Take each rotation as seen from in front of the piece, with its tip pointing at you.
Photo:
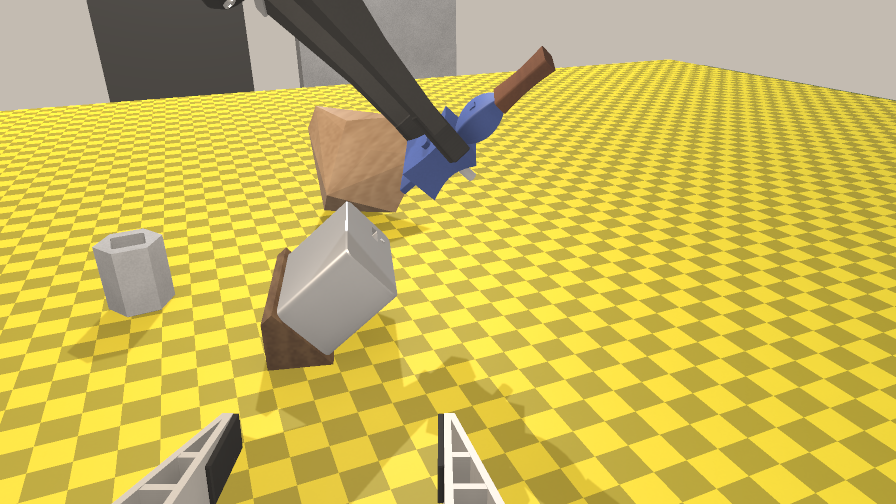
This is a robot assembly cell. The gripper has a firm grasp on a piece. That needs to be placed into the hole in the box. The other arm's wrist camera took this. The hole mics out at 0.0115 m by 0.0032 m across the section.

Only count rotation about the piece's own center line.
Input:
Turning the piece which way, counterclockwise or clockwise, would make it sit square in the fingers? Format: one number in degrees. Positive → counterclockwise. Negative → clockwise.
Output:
+13.4
